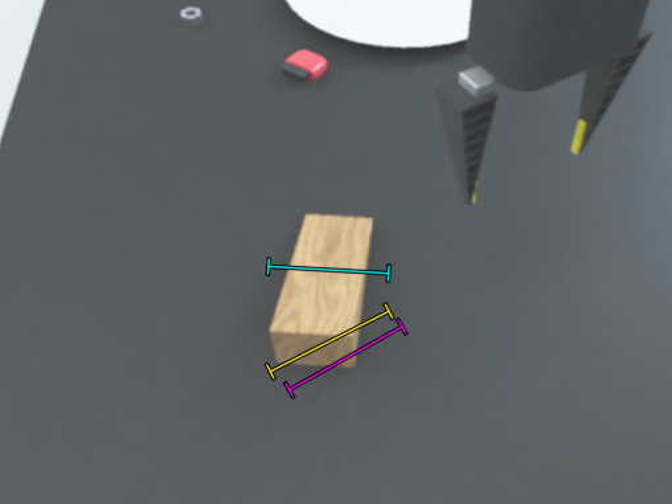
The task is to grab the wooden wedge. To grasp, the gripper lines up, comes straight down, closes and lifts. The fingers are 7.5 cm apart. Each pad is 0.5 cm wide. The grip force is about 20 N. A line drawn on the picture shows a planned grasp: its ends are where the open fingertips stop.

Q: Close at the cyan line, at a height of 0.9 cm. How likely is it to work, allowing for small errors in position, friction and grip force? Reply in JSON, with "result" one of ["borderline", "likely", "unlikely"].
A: {"result": "likely"}
